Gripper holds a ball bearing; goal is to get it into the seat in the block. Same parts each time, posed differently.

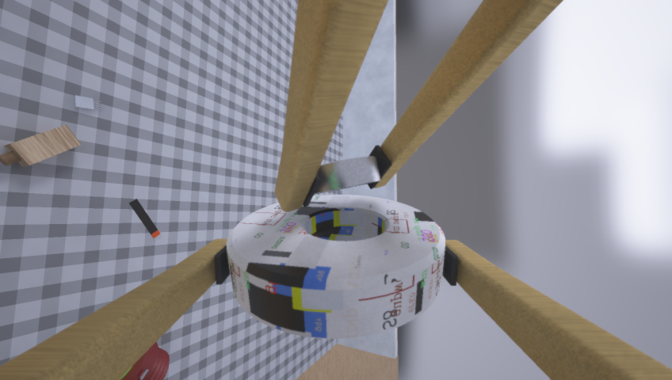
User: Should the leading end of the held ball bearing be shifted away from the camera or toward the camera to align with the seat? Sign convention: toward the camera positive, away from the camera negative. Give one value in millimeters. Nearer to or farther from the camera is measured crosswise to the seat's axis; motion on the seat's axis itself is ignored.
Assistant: 8

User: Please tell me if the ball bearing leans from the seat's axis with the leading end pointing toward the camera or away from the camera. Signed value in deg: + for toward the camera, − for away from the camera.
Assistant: 16.2

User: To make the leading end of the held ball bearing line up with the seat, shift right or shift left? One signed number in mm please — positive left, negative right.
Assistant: -1

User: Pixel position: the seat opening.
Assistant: [345, 221]

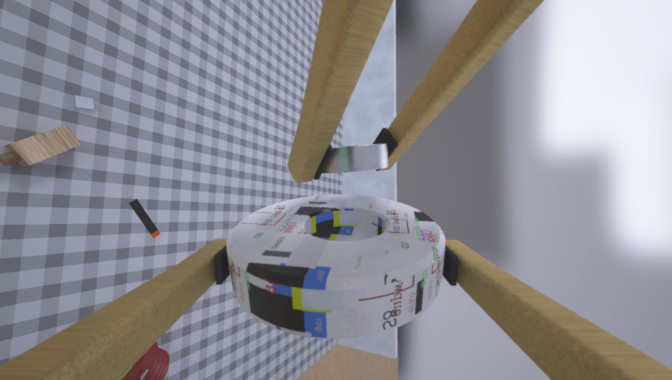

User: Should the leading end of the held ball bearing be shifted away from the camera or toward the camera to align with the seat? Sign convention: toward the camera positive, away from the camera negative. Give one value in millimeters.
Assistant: 17

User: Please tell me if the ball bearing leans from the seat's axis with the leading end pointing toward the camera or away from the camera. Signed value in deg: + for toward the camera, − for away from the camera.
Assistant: 7.2

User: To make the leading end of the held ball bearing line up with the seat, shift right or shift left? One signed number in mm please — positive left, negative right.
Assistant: 3

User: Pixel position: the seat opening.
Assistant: [345, 221]

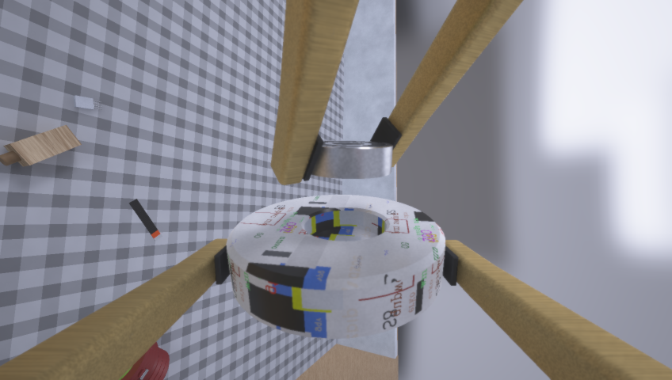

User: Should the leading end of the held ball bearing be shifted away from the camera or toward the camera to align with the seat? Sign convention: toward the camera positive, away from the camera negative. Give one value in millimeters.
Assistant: -2

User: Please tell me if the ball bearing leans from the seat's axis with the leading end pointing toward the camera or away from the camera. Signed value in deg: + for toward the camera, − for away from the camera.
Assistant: 1.4

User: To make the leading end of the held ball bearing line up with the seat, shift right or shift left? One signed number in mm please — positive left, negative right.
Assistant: 1

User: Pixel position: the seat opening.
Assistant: [345, 221]

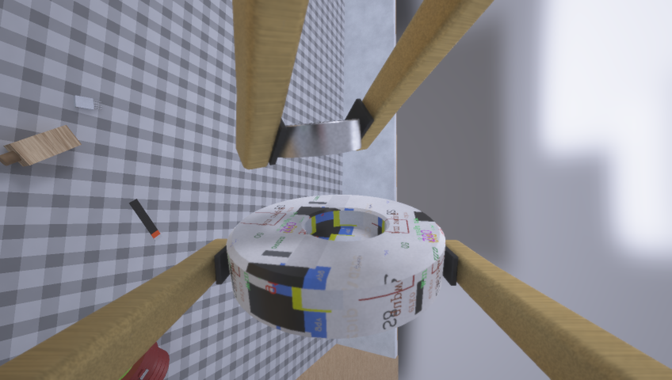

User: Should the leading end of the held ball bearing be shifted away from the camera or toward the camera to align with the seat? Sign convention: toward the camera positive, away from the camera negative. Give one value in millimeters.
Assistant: -2

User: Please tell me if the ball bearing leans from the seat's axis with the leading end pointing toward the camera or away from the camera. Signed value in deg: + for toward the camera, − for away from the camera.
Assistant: 0.9

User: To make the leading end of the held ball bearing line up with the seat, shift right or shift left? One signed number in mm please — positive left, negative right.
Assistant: -11

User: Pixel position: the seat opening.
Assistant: [345, 221]

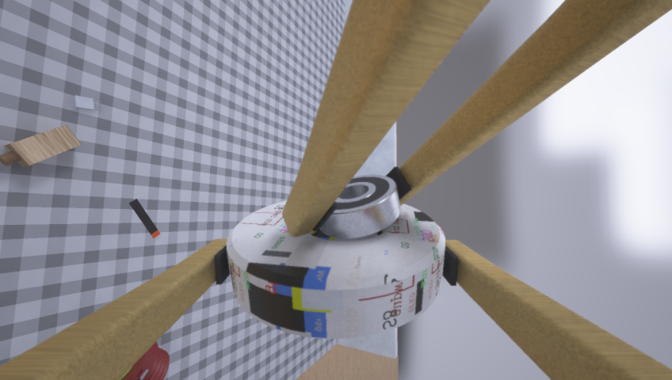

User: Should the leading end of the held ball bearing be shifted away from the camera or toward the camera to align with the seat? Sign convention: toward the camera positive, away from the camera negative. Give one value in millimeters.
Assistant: -3

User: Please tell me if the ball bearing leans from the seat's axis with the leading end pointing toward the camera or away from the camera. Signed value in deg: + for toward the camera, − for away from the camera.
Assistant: -7.6

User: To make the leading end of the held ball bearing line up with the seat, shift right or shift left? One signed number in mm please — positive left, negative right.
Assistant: 6

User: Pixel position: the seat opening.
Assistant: [345, 221]

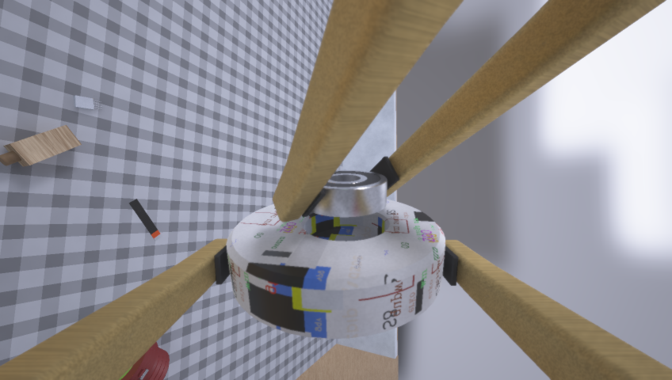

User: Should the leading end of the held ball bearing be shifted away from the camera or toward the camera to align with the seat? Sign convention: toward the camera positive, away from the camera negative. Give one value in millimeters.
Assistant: 0

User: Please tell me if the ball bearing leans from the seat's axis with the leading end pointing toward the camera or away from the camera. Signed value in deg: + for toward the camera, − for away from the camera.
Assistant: 0.0

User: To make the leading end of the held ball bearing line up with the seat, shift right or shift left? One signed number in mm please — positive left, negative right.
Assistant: 0

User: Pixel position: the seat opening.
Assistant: [345, 221]

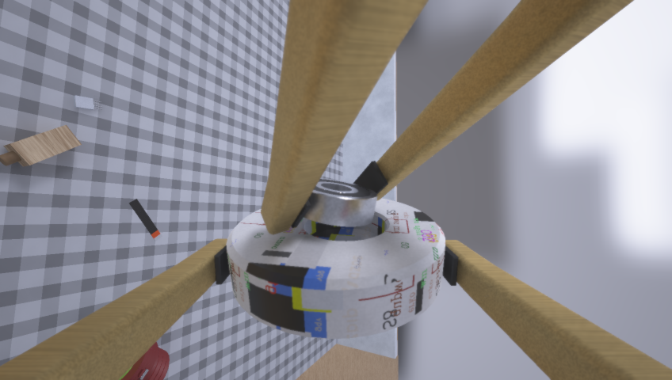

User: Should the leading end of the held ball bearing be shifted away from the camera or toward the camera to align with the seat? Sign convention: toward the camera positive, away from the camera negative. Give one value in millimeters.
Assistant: -2

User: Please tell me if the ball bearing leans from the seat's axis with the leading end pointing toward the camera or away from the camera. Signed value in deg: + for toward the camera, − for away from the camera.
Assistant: 3.5

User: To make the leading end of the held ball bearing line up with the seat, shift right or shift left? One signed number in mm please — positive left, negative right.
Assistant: -5

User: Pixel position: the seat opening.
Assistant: [345, 221]

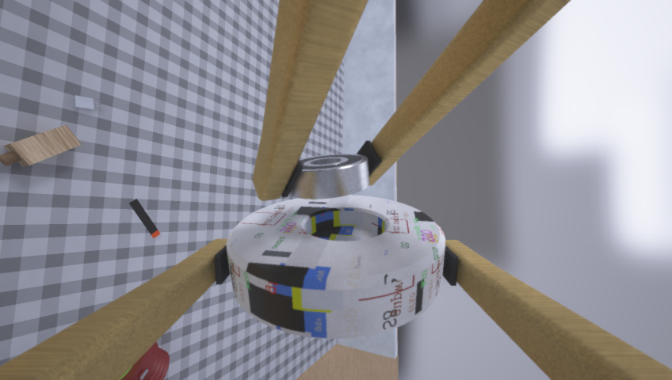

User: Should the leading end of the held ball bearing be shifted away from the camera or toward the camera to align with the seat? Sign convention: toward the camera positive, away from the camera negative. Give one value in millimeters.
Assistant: 1

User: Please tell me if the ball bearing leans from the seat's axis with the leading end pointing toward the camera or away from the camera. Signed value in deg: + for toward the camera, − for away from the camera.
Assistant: -0.8

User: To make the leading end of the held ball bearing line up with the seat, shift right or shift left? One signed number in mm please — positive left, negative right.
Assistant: -7

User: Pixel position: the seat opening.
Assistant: [345, 221]
